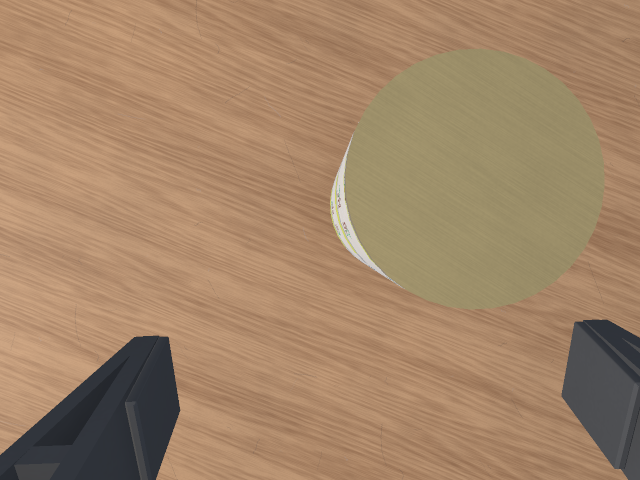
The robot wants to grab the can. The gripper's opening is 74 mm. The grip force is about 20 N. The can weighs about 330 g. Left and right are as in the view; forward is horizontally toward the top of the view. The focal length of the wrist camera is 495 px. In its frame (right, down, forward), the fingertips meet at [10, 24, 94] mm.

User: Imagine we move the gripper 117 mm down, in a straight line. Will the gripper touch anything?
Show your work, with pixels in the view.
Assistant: Path of the gripper's tip: [371, 366] to [339, 291]
Height above the table: 154 mm to 37 mm
After 34 mm, a finger hits the can at [502, 305].
Answer: Yes.
